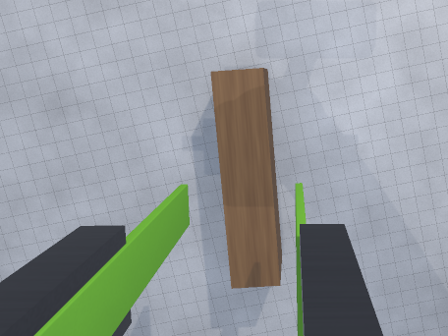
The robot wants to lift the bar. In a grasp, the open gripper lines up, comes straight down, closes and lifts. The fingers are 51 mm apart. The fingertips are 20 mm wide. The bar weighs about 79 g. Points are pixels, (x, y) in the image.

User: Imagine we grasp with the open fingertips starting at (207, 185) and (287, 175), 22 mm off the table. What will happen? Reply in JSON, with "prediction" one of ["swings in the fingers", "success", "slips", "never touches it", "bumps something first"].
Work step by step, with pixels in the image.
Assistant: Way in: clear.
The fingers overlap it by 9 mm from their tips.
Width at the pads: 31 mm
Once gripped, the pads press on it head-on.
Weight: about 79 g
Center of mass: (250, 173), 3 mm horizontally from the middle of where it's gripped
The pads can hold that.
Answer: {"prediction": "success"}
